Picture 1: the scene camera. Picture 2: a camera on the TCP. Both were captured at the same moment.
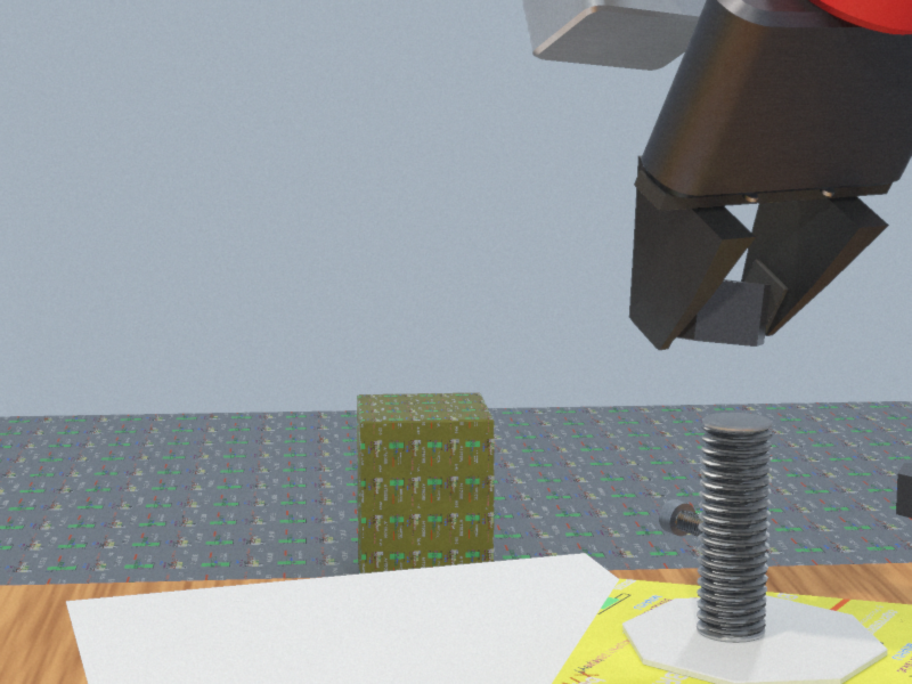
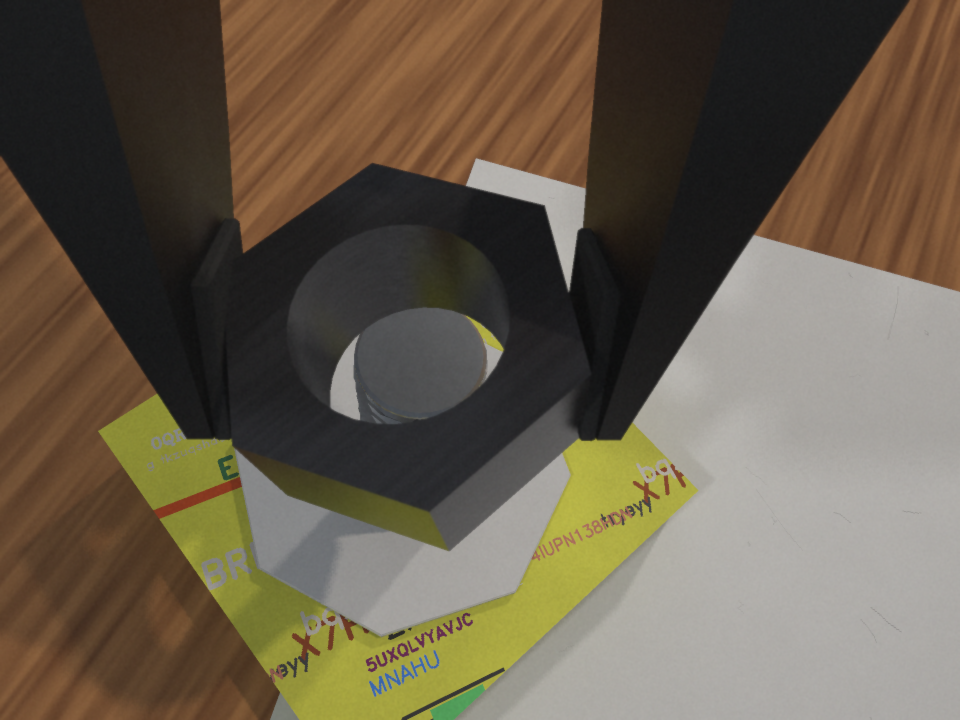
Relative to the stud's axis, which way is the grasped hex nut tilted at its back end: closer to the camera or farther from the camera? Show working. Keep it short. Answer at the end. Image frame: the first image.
If it were straight, the grasped hex nut would be seen about 80° from end-on
It's seen about 87° from end-on
Its back end leans 87 - 80 = 7° farther from the camera, so its leading end points closer to the camera
So: Farther
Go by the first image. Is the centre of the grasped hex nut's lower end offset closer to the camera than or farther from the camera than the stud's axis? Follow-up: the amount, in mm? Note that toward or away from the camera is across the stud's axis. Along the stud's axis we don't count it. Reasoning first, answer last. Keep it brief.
The first image: leading end at (703, 338), stud at (737, 419)
The second image: leading end at (421, 388), stud at (420, 354)
Let g be the gap along the axis, d the offset away from the first image's camera, and s the offset to the right in the first image
s ≈ -11.9 mm
In the first image it looks 26.9 mm out along the axis: 0.98 g + 0.21 d = 26.9
In the second image it looks -4.6 mm out along the axis: 0.45 g - 0.67 d + 0.59 s = -4.6
Solving: g = 24.7 mm, d = 13.0 mm
So: 13.0 mm farther
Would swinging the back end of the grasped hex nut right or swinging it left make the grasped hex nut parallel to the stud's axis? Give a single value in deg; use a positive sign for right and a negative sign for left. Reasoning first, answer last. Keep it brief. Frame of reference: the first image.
Leading end at (703, 338)
10 mm back along its center line: (706, 309)
If it were straight, that would be at (704, 309)
The difference has a component of 2.7 px right
At about 3.0 px/mm, that's 2.7 / 3.0 = 0.9 mm
Its back end leans asin(0.9 / 10) = 5° that way, so its leading end points left
So: -5
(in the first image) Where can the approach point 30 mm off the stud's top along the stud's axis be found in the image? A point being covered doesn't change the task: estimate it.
(739, 330)
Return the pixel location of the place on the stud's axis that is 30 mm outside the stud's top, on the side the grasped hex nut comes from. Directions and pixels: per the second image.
(424, 257)
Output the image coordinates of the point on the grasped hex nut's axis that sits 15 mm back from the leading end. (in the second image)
(404, 339)
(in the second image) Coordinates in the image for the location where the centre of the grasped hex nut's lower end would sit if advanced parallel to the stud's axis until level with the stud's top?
(418, 450)
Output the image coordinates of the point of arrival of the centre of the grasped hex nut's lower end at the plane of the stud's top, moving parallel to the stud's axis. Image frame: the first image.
(701, 410)
